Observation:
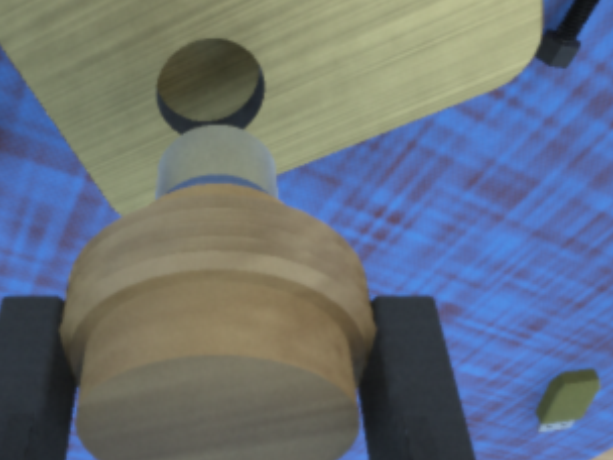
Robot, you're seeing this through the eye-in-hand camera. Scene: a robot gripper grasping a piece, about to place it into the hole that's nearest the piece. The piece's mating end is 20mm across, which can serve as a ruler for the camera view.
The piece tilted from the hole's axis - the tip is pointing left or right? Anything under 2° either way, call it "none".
right
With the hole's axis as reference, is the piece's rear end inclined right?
no
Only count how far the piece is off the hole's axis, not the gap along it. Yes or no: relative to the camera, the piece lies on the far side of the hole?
Yes
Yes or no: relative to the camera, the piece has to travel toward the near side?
Yes
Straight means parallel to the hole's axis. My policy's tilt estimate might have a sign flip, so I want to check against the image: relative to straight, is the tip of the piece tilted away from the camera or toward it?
The tip is tilted toward the camera.
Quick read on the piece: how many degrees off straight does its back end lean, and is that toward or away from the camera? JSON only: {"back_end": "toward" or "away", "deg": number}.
{"back_end": "away", "deg": 2.2}
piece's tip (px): [216, 173]
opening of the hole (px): [210, 93]
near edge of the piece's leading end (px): [208, 125]
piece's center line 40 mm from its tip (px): [216, 370]
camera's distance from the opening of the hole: 13.0 cm
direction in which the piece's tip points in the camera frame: [0.01, -0.82, 0.58]
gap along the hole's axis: 22.5 mm
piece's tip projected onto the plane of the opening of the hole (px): [205, 102]
